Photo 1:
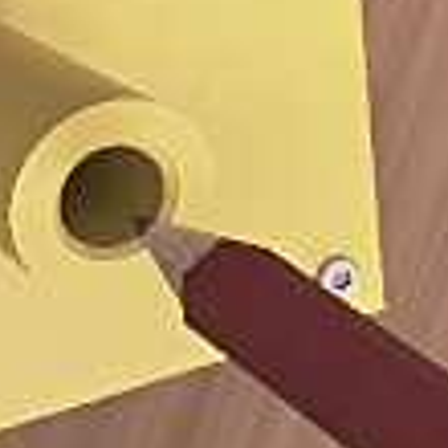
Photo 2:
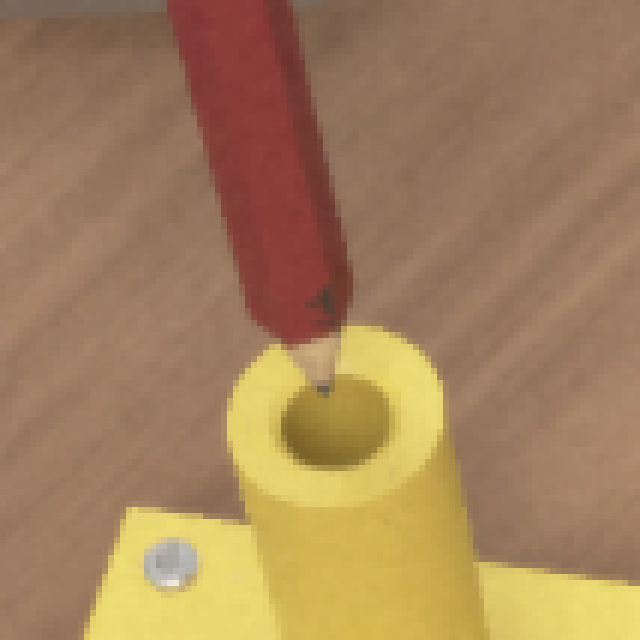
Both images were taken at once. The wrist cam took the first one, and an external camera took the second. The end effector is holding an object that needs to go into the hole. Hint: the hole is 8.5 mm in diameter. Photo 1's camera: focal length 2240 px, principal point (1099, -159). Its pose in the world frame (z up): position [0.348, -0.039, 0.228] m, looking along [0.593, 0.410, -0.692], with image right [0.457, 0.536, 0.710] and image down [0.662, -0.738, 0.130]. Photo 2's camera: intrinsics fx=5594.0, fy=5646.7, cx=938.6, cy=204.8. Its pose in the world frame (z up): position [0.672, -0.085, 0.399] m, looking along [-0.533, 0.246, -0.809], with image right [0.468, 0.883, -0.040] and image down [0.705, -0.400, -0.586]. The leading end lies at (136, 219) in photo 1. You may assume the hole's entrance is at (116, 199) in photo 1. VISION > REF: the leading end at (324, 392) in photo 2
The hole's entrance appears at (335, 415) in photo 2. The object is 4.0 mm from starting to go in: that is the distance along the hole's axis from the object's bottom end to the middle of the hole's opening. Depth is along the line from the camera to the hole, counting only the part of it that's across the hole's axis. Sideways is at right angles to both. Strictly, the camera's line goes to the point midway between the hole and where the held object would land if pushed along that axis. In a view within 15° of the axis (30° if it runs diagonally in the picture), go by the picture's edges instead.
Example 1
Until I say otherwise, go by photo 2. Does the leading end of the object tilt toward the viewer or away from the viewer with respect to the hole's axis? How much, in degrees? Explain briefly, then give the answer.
If it were straight, the object would be seen about 35° from end-on
It's seen about 28° from end-on
Its tail end leans 35 - 28 = 7° toward the viewer, so its leading end points away from the viewer
So: 7 degrees away

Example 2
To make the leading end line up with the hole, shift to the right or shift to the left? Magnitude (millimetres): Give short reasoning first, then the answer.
Leading end at (324, 392), hole at (335, 415)
Gap along the axis ≈ 4.0 mm
Pushed straight in, it lands at (331, 422)
Its miss has a component of 5.2 px to the left
Scale that way ≈ 13.39 px/mm
Offset = 5.2 / 13.39 = 0.4 mm
So: 0.4 mm right
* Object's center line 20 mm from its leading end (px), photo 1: (263, 312)
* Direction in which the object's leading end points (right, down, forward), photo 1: [-0.74, -0.23, 0.63]
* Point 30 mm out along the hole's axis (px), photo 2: (281, 178)
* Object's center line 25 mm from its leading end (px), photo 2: (284, 229)
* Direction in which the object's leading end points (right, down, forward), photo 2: [0.02, 0.48, 0.87]
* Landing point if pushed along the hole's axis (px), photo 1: (116, 207)
